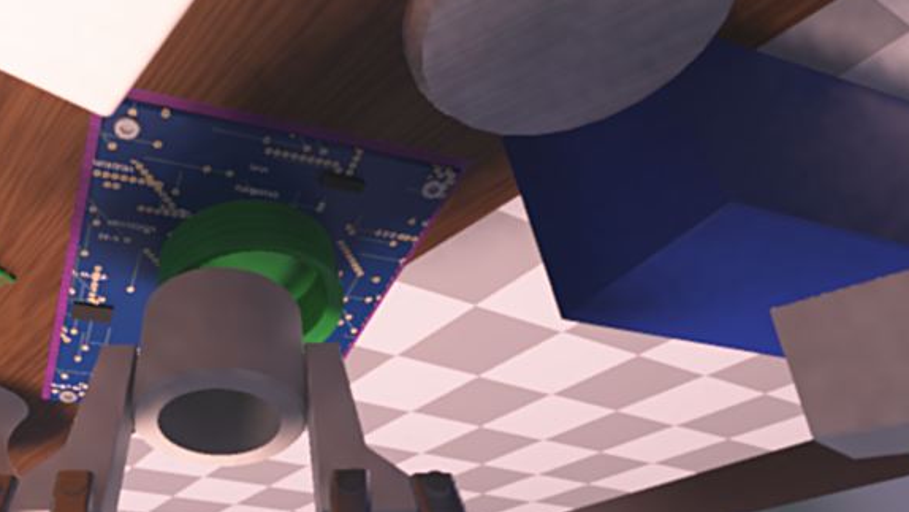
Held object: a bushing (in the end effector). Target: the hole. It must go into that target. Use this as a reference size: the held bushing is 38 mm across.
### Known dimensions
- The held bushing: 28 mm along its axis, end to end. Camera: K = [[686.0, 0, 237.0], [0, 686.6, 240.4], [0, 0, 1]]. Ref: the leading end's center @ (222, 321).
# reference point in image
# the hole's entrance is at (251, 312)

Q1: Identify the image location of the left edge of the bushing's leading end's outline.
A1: (144, 324)
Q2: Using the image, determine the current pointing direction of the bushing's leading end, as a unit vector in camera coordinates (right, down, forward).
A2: [0.01, -0.69, 0.72]
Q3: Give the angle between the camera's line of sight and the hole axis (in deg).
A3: 50
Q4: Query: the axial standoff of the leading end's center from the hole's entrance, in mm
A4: 2.7
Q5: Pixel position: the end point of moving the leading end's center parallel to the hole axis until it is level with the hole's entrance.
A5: (221, 313)
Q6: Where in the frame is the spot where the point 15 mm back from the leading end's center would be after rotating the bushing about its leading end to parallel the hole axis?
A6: (226, 373)
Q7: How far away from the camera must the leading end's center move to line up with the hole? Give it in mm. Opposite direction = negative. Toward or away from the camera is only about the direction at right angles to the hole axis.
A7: 0.8
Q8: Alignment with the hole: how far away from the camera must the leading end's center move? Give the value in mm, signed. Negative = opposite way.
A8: 0.8
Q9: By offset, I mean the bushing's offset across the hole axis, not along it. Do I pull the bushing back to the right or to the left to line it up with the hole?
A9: right
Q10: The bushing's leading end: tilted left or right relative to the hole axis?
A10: Right
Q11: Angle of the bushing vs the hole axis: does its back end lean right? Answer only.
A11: No
